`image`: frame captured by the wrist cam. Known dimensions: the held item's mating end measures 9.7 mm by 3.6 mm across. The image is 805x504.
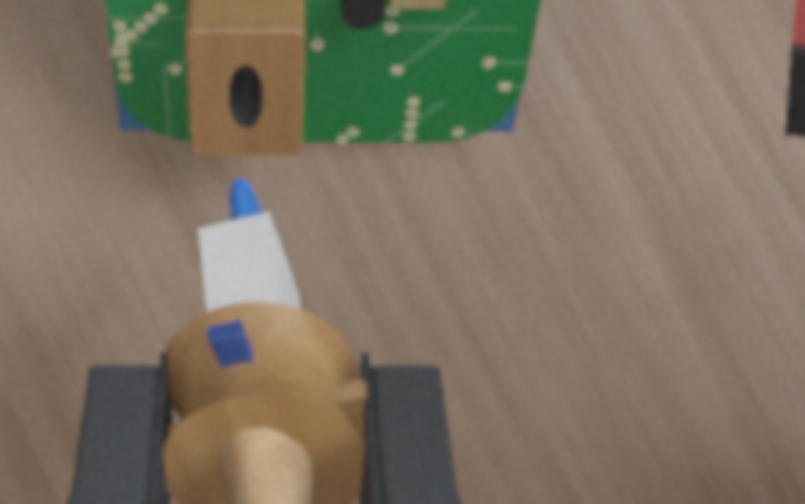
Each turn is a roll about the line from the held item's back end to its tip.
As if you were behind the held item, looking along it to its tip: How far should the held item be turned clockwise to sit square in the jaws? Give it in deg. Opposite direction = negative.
+15

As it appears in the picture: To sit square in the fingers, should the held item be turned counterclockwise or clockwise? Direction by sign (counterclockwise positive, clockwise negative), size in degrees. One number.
-15
